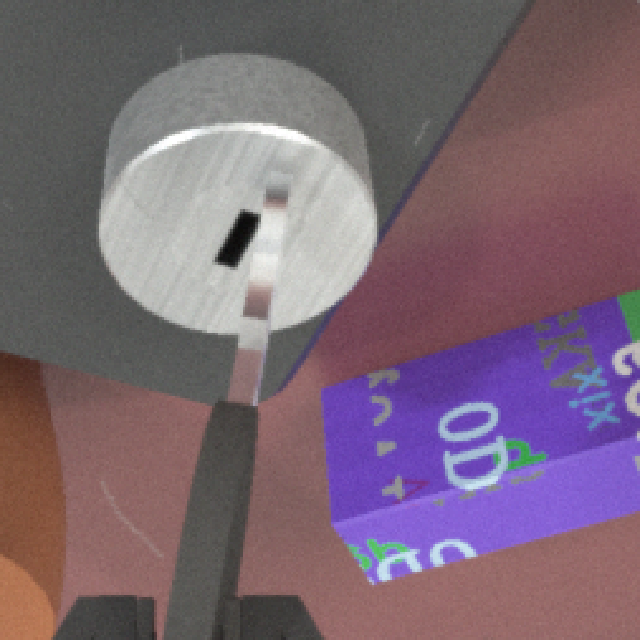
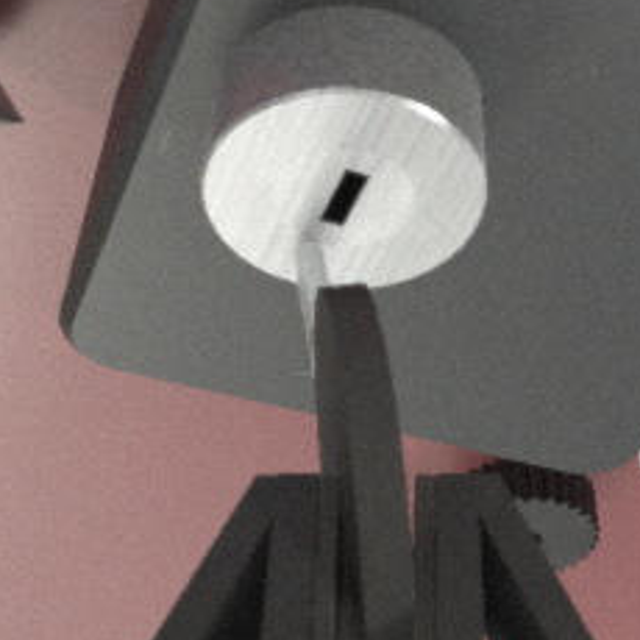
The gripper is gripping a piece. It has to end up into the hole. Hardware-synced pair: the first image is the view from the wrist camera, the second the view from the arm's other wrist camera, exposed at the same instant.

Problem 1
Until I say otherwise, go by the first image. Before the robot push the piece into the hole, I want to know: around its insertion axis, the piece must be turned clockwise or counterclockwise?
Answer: Clockwise
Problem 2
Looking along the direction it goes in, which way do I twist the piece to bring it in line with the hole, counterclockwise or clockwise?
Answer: Twist it 21° clockwise.
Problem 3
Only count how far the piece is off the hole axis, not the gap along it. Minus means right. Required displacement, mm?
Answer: 4.1 mm
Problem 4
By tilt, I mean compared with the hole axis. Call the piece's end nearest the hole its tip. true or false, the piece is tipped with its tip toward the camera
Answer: true
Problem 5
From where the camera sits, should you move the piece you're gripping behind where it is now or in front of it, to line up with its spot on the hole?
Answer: Behind
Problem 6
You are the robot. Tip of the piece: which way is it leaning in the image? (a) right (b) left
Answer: a
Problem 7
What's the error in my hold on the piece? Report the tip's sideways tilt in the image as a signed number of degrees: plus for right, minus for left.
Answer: 11°
